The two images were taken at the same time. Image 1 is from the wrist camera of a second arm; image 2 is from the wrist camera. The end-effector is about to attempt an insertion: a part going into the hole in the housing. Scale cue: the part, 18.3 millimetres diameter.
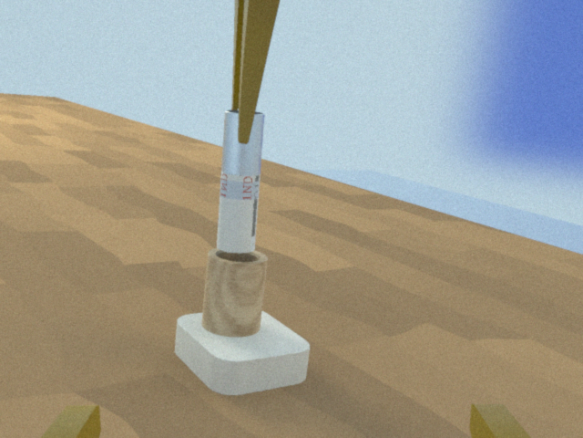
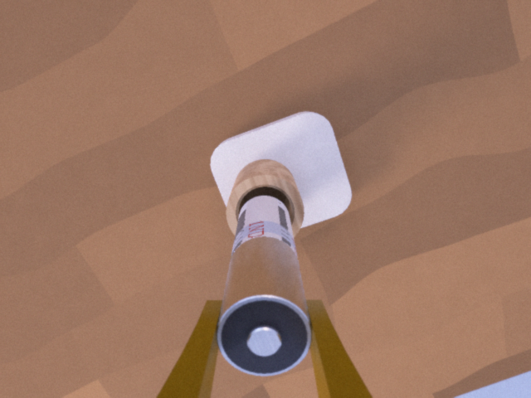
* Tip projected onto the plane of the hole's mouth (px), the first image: [235, 255]

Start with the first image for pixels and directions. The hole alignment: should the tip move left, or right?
Right

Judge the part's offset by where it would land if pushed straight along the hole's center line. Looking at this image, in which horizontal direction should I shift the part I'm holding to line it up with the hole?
To the right.
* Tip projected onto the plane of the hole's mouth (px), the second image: [264, 216]
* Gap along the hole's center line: 3.3 mm

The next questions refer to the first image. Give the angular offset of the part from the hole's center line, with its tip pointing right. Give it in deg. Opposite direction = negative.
2
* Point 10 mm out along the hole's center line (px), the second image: [265, 222]
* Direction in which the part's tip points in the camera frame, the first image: [-0.08, 0.97, 0.22]
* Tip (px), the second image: [264, 219]
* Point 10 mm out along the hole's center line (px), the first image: [239, 235]
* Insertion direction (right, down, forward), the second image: [0.00, -0.26, 0.96]
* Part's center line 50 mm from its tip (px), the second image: [264, 295]
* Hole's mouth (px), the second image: [265, 213]
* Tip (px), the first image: [235, 248]
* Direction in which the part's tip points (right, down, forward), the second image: [0.00, -0.29, 0.96]
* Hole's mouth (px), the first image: [237, 255]

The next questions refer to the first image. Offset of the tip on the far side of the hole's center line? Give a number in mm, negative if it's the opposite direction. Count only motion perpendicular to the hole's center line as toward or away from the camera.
0.2

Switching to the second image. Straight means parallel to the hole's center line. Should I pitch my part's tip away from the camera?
Yes.
